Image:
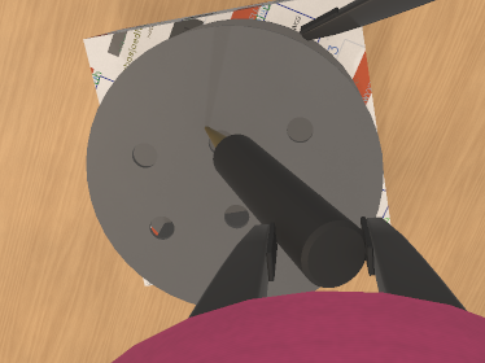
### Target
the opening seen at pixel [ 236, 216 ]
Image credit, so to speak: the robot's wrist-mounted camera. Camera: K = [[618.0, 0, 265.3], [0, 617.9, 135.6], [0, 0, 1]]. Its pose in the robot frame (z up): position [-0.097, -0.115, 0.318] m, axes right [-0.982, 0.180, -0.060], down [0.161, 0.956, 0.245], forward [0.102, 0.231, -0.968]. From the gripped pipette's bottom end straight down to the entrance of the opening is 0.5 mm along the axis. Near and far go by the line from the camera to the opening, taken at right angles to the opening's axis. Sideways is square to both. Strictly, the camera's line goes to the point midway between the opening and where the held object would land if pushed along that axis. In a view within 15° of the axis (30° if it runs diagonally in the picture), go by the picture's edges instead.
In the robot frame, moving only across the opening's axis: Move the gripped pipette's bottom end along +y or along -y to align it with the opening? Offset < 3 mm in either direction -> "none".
+y

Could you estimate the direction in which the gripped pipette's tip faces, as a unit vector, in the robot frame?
[0.37, -0.07, -0.93]

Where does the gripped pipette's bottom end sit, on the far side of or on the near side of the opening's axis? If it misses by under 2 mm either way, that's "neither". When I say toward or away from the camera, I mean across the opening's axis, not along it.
Near side

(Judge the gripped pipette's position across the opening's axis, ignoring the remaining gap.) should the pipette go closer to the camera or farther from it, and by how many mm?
farther from the camera, 27.8 mm

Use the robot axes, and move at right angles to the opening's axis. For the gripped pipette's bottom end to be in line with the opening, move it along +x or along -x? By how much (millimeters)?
4.2 mm -x

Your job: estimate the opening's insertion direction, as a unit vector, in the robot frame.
[0.00, 0.00, -1.00]

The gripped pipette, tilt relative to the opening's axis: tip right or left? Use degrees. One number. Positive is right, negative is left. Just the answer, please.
-20

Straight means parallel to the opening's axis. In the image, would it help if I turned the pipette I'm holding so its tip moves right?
Yes

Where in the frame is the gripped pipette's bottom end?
(206, 128)

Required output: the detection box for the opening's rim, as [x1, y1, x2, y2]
[224, 204, 249, 228]

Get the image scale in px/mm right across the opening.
2.6

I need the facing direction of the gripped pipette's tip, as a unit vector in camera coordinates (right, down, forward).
[-0.32, -0.24, 0.92]

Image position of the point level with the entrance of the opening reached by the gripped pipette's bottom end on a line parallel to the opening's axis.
(206, 127)

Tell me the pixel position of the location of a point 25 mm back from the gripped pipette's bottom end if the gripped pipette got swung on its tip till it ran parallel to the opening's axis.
(195, 145)

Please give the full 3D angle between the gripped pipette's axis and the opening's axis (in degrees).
22
